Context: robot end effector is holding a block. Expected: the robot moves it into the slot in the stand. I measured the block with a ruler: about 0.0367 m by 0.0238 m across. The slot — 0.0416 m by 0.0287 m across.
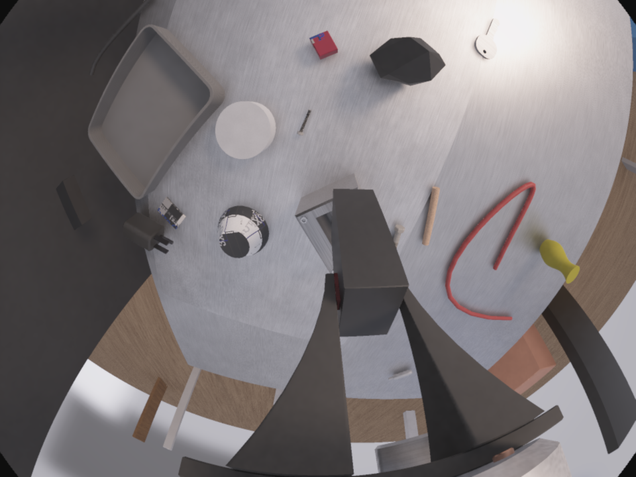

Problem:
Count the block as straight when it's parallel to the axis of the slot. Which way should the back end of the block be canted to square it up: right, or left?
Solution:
It should be canted left.
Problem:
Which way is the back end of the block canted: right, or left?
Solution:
It's canted right.
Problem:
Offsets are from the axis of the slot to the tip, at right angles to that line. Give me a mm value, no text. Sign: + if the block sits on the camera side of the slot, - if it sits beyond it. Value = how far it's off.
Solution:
26.4
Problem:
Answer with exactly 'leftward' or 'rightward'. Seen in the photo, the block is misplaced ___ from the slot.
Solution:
rightward
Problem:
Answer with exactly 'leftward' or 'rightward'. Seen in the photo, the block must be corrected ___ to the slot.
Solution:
leftward
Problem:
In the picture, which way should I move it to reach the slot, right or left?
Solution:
left
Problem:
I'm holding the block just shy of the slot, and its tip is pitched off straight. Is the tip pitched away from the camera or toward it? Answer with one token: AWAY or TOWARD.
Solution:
TOWARD
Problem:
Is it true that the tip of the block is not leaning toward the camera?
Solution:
No
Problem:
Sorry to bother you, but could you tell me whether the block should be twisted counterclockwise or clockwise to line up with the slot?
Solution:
Counterclockwise
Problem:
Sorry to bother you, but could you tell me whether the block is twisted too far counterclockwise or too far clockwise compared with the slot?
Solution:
Clockwise
